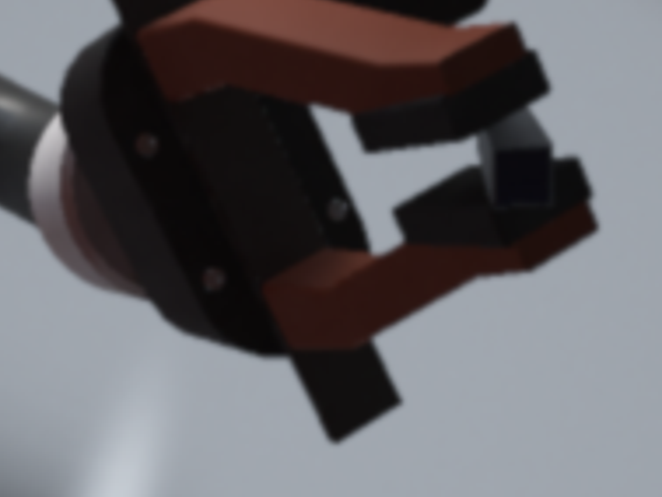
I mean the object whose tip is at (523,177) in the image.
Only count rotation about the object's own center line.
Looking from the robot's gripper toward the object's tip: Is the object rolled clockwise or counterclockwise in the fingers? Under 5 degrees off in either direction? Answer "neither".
Counterclockwise
